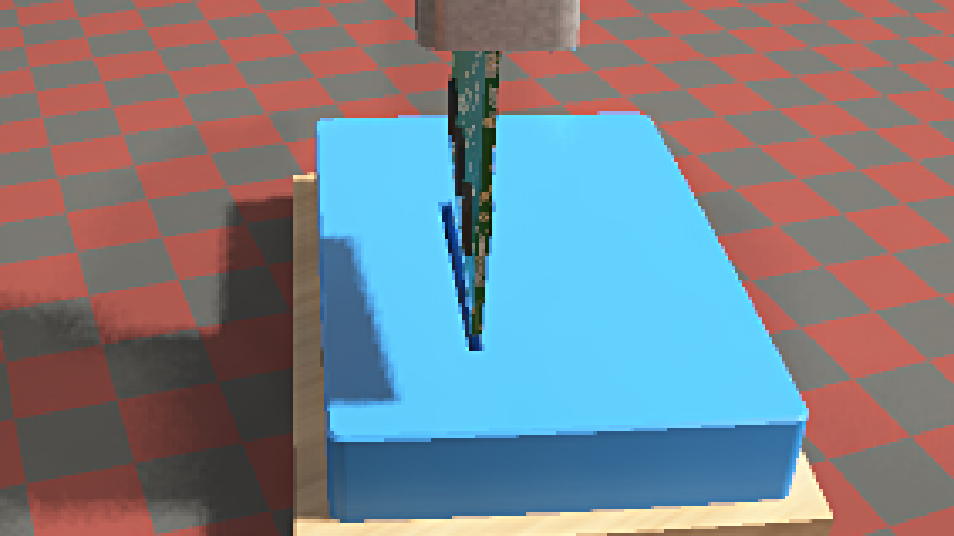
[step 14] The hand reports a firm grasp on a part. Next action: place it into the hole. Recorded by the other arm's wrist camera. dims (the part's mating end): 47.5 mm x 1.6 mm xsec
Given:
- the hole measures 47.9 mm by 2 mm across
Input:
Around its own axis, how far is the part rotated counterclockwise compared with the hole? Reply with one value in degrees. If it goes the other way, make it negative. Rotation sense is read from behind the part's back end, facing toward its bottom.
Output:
-2
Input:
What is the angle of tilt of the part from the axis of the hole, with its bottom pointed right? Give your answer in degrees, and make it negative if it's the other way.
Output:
-1
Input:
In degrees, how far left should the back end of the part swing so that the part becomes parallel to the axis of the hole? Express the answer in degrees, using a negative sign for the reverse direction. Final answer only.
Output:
1
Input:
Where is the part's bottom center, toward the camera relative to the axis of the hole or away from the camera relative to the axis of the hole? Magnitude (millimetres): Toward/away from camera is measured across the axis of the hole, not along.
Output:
15 mm toward
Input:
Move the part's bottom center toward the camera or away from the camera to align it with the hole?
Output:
Away
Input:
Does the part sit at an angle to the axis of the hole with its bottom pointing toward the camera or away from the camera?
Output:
Away
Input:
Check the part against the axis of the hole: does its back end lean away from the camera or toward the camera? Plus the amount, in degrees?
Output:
8 degrees toward
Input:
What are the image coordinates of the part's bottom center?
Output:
(464, 232)
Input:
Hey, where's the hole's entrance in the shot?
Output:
(458, 268)
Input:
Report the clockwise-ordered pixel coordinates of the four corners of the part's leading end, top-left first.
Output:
(448, 147), (458, 147), (482, 334), (470, 334)
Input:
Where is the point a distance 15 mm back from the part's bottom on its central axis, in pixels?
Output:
(468, 149)
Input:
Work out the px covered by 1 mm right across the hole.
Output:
6.0
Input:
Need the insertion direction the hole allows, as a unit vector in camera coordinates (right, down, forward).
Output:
[0.02, 0.84, 0.54]
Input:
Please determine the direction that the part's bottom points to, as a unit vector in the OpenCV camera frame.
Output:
[0.02, 0.76, 0.65]
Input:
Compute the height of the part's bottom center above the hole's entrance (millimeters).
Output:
15
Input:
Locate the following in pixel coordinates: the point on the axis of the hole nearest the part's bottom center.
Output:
(460, 187)
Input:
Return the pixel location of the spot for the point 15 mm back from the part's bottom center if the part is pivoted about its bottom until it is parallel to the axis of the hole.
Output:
(467, 142)
